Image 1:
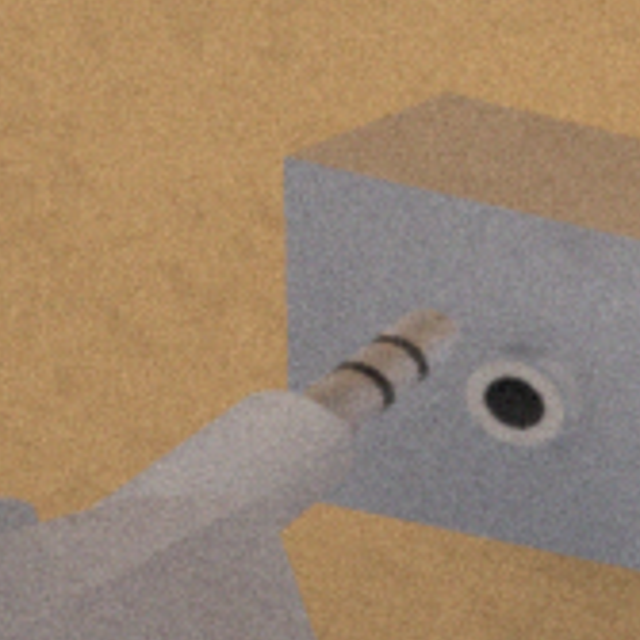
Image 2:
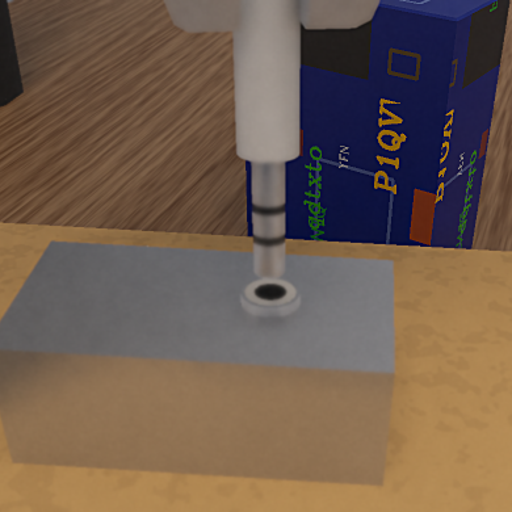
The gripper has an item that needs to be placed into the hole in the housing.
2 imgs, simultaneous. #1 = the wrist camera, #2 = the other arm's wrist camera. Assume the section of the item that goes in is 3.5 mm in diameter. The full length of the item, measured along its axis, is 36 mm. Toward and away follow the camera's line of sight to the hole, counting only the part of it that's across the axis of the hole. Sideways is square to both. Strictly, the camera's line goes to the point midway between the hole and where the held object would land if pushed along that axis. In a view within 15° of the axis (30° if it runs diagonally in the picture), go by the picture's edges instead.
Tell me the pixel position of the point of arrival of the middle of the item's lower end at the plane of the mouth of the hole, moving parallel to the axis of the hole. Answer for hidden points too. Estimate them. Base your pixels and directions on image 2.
(270,329)
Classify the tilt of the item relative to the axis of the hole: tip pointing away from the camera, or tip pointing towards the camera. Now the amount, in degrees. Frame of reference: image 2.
Towards, 6 deg
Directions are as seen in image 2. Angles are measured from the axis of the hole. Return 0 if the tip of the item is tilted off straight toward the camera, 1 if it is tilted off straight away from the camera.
0
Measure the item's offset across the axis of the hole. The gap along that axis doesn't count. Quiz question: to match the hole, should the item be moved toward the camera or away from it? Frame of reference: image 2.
Away from it
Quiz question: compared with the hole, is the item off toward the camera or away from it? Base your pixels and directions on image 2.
Toward it
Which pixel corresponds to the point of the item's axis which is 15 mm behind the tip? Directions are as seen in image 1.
(282,449)
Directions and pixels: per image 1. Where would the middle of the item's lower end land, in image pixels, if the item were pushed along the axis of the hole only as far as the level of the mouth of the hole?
(505,289)
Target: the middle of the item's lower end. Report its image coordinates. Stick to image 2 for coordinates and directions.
(269,275)
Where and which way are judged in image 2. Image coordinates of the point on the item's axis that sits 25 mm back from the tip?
(266,41)
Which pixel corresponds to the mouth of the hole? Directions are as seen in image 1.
(514,402)
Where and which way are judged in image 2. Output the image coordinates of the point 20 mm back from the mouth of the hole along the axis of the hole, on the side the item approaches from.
(269,139)
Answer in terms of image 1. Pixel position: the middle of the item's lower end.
(438,329)
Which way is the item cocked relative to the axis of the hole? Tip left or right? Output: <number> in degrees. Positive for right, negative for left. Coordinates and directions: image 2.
0
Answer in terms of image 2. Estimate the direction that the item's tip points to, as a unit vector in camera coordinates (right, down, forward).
[-0.02, 0.85, 0.53]
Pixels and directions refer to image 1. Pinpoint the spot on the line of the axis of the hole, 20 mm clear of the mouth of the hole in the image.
(323,535)
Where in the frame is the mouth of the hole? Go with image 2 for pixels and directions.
(270,292)
